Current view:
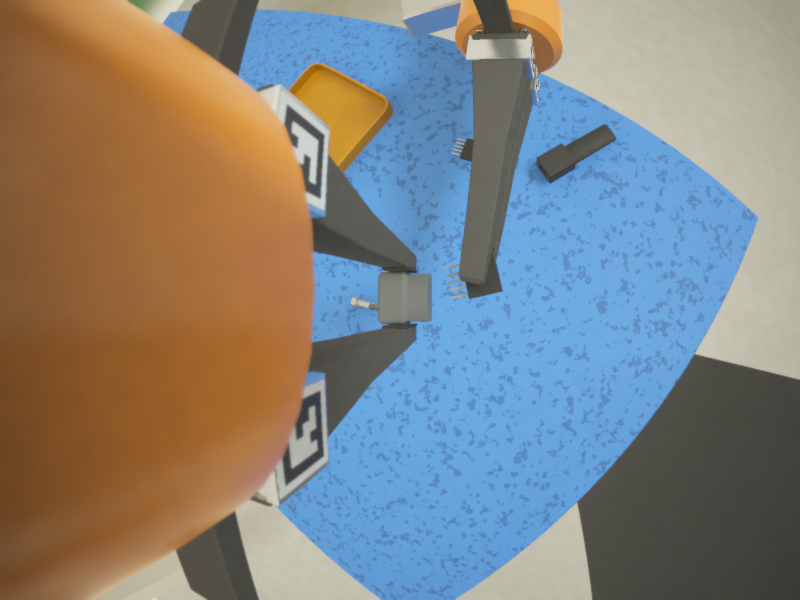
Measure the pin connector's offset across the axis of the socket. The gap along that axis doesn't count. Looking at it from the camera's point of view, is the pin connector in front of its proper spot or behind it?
behind
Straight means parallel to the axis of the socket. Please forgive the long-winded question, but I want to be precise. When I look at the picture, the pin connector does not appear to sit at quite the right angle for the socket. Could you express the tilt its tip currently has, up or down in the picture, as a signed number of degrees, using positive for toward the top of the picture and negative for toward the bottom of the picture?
-13°
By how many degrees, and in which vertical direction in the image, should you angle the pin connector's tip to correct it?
13° up
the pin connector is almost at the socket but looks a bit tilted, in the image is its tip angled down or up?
its tip is angled down.
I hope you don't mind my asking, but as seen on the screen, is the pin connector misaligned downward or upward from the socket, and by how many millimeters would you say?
Upward, 6.5 mm
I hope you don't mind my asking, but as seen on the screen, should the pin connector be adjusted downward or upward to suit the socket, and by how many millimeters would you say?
Downward, 6.5 mm
